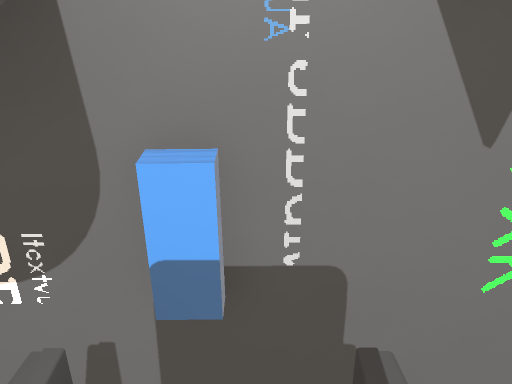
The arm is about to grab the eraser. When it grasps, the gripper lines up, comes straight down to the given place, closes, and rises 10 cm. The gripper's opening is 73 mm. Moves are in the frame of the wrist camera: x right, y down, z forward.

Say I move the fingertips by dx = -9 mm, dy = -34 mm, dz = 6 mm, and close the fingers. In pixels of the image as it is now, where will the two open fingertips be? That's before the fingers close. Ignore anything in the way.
(48, 249) and (313, 248)

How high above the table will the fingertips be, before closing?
18 mm

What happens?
The fingers miss it, and close on air.

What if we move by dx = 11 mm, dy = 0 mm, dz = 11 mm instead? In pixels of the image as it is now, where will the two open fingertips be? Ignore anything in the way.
(125, 364) and (381, 364)
